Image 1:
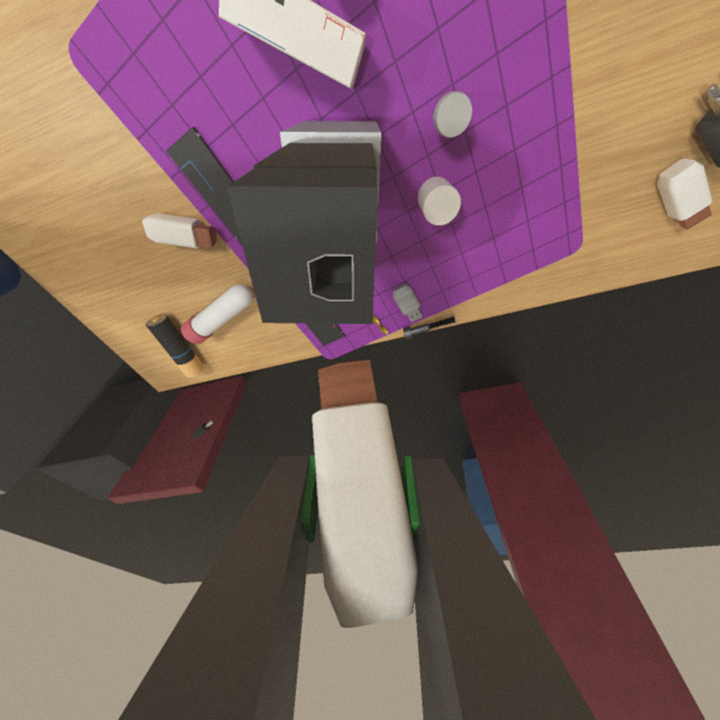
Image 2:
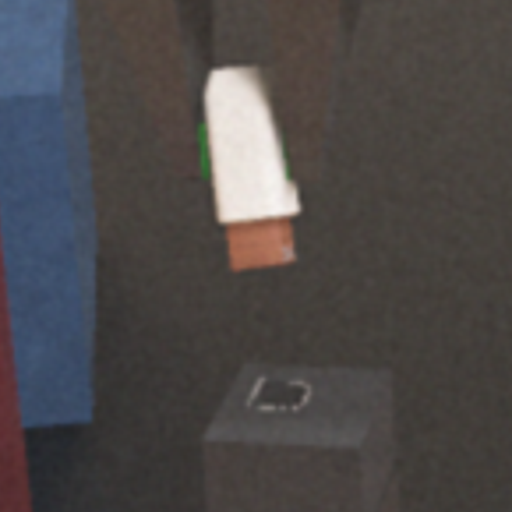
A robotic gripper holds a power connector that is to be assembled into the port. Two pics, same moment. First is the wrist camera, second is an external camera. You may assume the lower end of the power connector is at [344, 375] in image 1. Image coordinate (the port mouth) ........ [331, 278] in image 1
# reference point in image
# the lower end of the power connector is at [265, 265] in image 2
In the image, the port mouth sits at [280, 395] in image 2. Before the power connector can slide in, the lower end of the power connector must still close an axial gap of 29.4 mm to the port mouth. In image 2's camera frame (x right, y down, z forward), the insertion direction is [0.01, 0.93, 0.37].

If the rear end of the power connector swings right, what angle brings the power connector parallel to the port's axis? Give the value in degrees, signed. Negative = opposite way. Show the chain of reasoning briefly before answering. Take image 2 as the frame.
Tip at [265, 265]
30 mm back along its center line: [250, 145]
If it were straight, that would be at [257, 151]
The difference has a component of 7.4 px left
At about 4.11 px/mm, that's 7.4 / 4.11 = 1.8 mm
Its rear end leans asin(1.8 / 30) = 3° that way, so its tip points right
Final answer: 3
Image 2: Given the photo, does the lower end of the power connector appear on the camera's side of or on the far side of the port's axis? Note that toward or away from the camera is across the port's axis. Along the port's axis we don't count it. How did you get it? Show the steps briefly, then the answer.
Image 2: tip at [265, 265], port at [280, 395]
Image 1: tip at [344, 375], port at [331, 278]
Let g be the gap along the axis, d the offset away from image 2's camera, and s the offset to the right in image 2
s ≈ -1.7 mm
In image 2 it looks 32.2 mm out along the axis: 0.9 g + 0.45 d = 32.2
In image 1 it looks 23.2 mm out along the axis: 0.46 g + 0.79 d + 0.41 s = 23.2
Solving: g = 29.1 mm, d = 13.3 mm
Final answer: Far side
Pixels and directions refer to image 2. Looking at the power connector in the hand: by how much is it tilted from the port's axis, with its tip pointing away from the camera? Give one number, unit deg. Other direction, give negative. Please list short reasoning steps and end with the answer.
If it were straight, the power connector would be seen about 67° from end-on
It's seen about 88° from end-on
Its rear end leans 88 - 67 = 21° away from the camera, so its tip points towards the camera
Final answer: -21
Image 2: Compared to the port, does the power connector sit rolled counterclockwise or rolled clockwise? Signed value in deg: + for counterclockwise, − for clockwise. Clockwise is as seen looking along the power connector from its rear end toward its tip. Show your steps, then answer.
Across its tip, its midline runs from [240, 268] to [289, 262]
Matched to the port, that would run from [240, 268] to [289, 262]
So it's rolled about 0°
Final answer: 0
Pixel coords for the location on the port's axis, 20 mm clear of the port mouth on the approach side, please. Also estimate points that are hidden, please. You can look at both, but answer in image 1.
[325, 314]
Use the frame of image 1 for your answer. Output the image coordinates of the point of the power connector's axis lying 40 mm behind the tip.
[367, 554]
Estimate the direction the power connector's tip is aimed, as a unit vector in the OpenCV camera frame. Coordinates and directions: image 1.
[-0.14, -0.87, 0.47]
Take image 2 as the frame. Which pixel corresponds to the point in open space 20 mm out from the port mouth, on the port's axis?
[275, 321]
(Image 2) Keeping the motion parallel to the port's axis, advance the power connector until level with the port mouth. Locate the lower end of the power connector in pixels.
[271, 372]
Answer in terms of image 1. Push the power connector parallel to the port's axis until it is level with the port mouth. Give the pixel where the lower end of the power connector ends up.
[348, 313]
